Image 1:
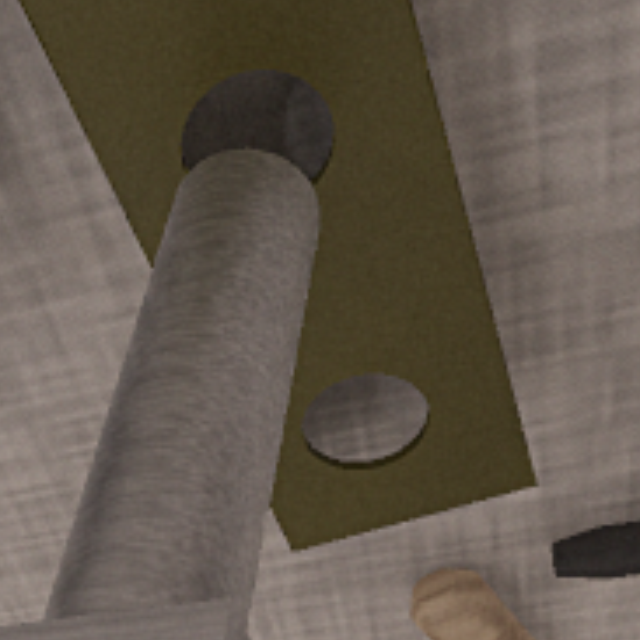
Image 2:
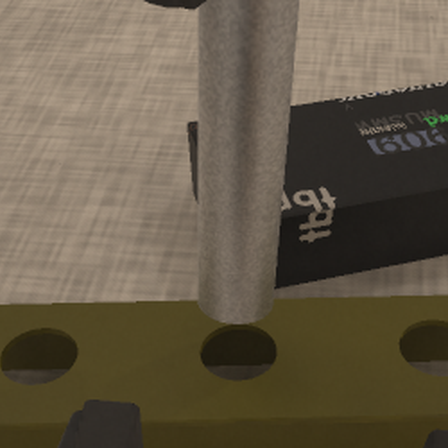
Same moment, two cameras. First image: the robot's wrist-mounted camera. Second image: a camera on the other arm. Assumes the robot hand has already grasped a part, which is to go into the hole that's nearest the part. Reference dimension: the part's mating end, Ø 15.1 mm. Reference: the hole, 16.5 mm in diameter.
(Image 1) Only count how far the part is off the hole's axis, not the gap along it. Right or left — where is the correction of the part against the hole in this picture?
Right
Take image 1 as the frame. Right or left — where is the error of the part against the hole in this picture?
Left
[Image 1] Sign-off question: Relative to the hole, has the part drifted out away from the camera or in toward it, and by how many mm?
Out away from the camera, 0.7 mm
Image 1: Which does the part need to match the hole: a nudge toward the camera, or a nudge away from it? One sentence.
It needs a nudge toward the camera.
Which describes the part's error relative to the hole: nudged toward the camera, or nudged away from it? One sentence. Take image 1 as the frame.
It's nudged away from the camera.
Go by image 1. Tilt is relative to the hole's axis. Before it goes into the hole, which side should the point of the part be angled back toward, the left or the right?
It should be angled back toward the left.
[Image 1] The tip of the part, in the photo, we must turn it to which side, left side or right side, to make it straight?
left
